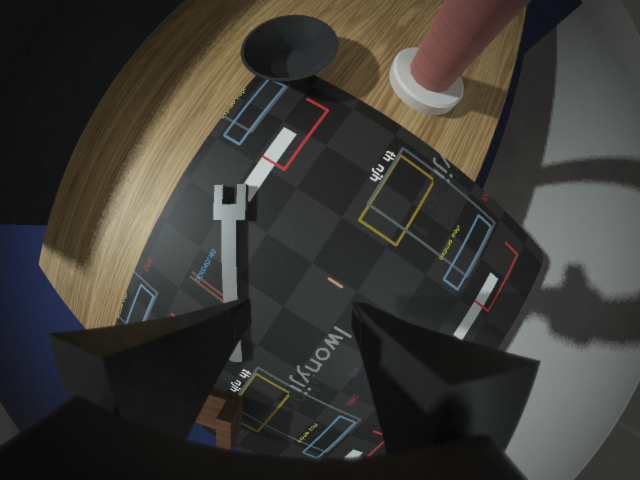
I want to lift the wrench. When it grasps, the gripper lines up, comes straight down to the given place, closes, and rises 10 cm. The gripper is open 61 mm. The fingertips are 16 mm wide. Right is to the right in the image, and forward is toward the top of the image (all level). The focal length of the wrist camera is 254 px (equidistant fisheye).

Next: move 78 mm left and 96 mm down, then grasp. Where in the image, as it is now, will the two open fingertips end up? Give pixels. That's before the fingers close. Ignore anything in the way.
(204, 280) and (259, 283)

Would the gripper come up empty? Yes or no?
No
